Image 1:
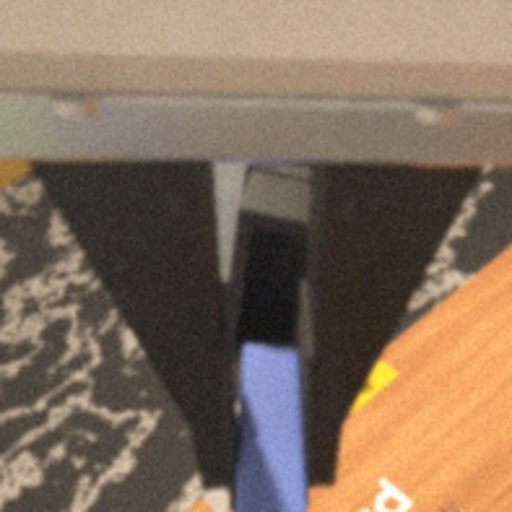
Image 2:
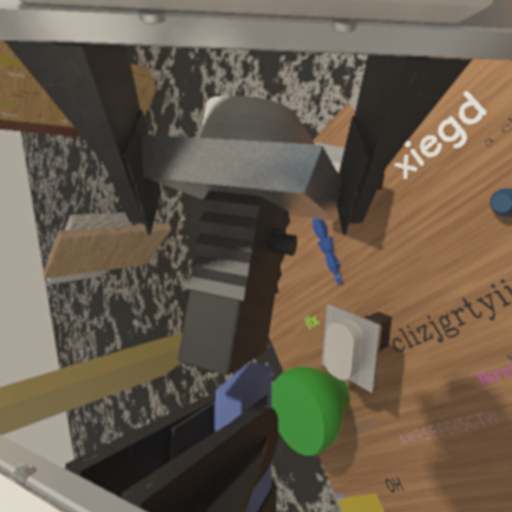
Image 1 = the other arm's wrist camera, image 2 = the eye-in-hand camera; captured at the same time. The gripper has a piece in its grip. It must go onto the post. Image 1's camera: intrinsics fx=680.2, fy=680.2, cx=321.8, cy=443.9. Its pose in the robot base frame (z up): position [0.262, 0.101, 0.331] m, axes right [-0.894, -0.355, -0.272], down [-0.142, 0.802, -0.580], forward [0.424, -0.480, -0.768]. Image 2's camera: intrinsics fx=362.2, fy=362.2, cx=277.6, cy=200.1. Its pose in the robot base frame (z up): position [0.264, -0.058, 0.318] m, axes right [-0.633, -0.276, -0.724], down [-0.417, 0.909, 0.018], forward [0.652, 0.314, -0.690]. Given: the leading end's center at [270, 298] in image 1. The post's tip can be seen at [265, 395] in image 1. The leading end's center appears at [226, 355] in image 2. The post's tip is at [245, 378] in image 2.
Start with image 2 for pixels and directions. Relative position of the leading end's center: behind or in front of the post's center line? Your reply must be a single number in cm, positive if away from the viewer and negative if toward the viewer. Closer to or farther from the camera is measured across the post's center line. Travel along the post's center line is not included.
-1.2

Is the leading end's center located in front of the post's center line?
yes

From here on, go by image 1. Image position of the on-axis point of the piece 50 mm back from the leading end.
[287, 199]

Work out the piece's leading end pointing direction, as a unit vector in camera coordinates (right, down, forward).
[-0.02, 0.64, -0.77]

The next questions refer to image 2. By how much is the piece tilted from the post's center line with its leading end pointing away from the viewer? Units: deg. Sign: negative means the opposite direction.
-5

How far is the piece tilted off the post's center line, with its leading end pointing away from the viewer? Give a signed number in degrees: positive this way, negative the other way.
-5

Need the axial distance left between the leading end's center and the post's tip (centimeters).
1.2 cm

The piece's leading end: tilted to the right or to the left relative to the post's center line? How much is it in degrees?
left, 9 degrees

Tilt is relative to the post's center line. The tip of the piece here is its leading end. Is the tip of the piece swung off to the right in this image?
No.

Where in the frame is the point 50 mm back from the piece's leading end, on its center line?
[253, 194]

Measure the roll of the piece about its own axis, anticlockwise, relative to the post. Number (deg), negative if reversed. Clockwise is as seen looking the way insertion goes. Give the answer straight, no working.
4

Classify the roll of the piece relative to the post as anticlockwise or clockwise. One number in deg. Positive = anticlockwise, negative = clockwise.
4

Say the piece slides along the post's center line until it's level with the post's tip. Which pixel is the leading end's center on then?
[225, 396]

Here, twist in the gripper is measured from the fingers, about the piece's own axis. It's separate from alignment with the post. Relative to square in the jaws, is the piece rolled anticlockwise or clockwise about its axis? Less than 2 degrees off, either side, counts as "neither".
clockwise

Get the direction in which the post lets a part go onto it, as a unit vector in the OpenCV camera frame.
[0.00, 1.00, -0.04]

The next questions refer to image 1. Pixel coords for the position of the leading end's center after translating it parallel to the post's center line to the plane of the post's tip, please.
[271, 340]

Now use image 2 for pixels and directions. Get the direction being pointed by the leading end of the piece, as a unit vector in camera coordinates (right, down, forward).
[-0.16, 0.98, -0.14]

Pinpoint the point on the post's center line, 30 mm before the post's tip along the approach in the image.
[246, 287]

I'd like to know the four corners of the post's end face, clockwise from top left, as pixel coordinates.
[214, 391], [249, 362], [272, 366], [241, 397]

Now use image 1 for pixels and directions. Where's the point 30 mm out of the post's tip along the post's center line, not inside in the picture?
[264, 296]
